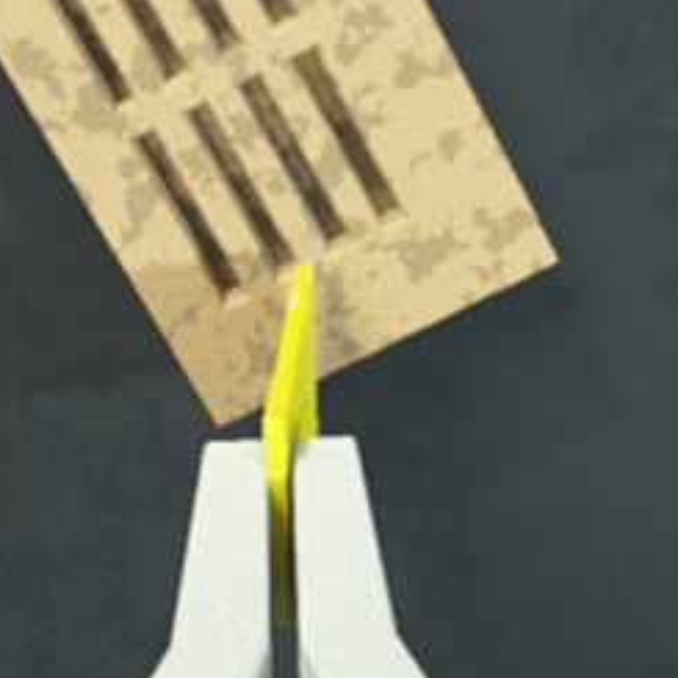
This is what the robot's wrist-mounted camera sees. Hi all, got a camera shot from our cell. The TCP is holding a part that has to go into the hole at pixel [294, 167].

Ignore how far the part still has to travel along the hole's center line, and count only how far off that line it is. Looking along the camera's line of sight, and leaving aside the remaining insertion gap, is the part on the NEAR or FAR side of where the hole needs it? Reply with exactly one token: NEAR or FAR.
FAR
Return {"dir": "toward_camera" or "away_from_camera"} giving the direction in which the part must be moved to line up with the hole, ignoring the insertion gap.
{"dir": "toward_camera"}
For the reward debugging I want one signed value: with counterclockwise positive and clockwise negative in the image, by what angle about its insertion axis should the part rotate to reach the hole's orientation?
27°
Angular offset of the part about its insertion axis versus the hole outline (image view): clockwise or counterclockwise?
clockwise
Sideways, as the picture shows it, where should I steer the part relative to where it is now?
Further left
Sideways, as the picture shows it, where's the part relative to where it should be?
Too far right
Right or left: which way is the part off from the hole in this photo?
It's off to the right.
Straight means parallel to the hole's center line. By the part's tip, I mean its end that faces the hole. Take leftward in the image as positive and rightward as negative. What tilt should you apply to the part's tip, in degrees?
6°
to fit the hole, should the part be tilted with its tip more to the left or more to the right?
left
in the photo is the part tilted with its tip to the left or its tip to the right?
right
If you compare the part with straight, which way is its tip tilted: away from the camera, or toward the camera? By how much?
Toward the camera, 3 degrees
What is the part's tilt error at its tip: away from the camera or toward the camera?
The tip is off by 3° toward the camera.
